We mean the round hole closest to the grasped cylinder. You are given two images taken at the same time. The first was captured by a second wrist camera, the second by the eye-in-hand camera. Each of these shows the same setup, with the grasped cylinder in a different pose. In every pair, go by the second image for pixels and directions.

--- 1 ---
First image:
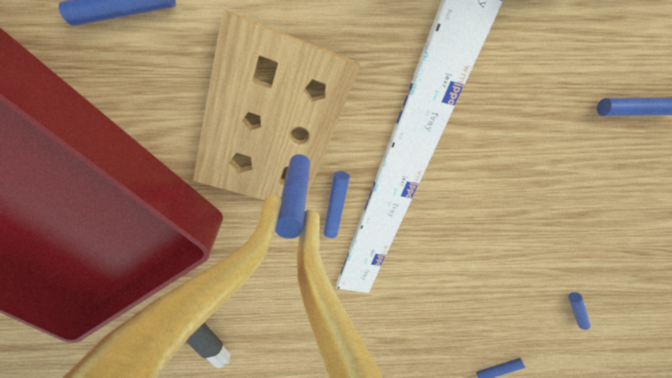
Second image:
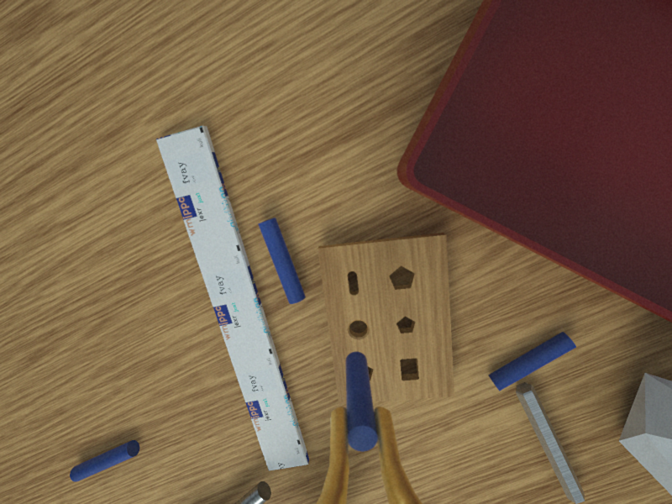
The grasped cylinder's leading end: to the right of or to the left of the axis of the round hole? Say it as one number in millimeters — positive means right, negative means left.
-1.0
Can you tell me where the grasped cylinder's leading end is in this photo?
[356, 361]
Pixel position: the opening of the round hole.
[358, 329]

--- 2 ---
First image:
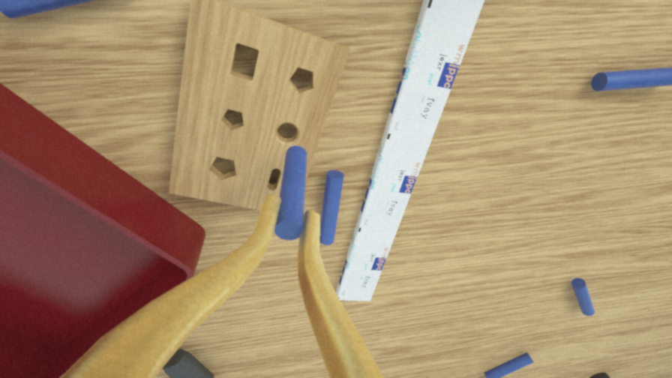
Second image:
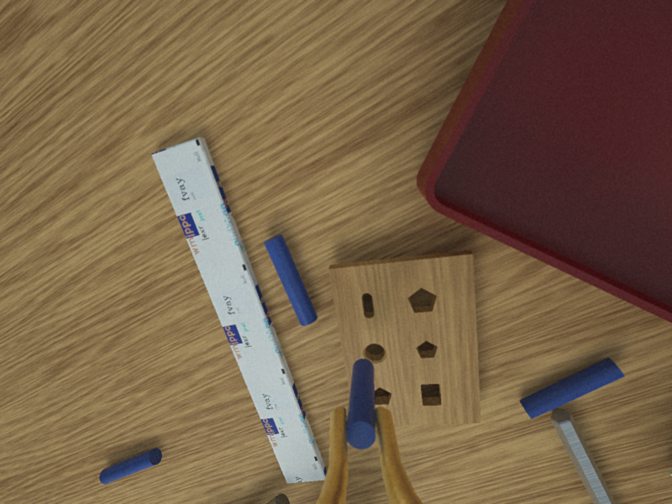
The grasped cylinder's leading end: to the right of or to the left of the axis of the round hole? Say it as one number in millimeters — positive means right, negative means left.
-4.1
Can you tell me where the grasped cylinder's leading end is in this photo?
[363, 368]
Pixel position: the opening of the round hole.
[374, 353]
